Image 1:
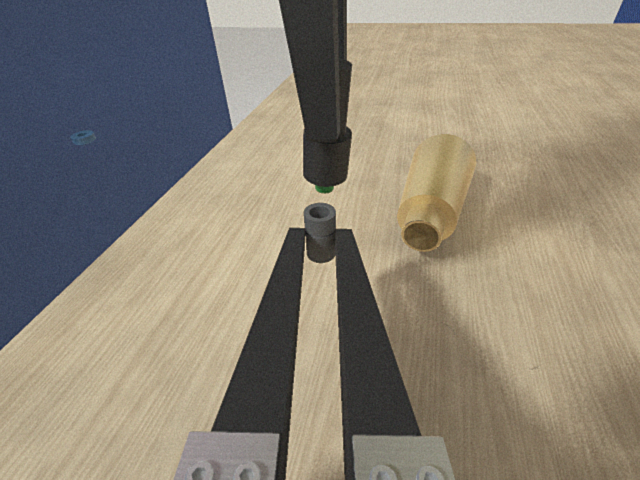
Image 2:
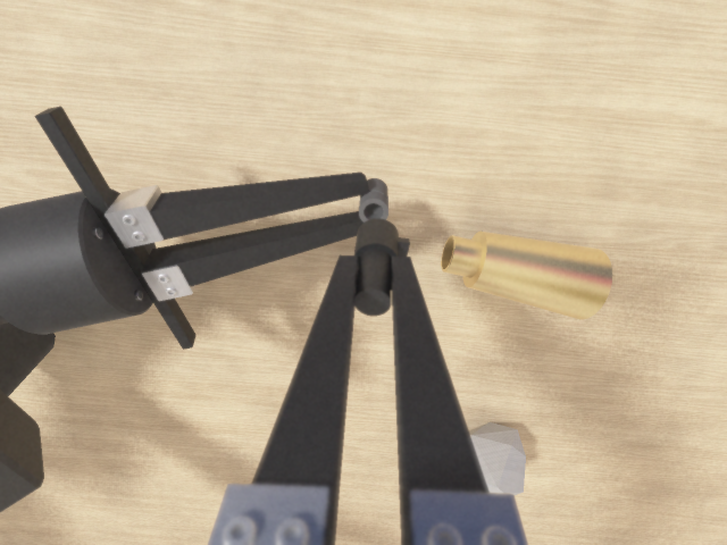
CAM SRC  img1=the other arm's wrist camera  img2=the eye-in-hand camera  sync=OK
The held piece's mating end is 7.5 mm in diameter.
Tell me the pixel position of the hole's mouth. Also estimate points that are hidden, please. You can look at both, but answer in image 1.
(319, 211)
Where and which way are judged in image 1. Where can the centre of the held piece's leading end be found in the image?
(324, 188)
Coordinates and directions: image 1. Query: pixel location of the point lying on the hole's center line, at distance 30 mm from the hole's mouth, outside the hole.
(317, 142)
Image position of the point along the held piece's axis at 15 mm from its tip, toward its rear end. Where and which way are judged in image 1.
(326, 154)
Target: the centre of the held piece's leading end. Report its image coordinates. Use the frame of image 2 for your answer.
(378, 227)
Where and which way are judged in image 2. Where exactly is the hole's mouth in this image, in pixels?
(373, 212)
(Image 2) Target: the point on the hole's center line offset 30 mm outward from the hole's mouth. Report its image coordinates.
(372, 248)
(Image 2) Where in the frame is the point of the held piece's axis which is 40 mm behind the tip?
(373, 290)
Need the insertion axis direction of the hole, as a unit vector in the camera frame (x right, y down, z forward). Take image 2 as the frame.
[0.04, -0.58, 0.82]
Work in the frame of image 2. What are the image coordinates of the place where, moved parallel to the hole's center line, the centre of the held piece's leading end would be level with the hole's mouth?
(378, 216)
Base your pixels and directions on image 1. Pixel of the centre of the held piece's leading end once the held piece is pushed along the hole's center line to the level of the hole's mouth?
(324, 208)
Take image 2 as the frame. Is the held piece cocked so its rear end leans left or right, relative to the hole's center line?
left
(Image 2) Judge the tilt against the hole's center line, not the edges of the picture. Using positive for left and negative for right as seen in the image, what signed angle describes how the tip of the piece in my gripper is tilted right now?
-2°
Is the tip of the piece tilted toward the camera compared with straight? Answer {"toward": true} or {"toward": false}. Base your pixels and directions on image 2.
{"toward": true}
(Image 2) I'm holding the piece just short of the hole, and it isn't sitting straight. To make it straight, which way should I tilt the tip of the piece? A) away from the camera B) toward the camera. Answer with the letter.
A
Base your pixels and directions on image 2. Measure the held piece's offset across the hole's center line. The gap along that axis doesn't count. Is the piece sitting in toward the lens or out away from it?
out
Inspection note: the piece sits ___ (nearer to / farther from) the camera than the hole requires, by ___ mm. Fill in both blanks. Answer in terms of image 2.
Farther from, 1.8 mm
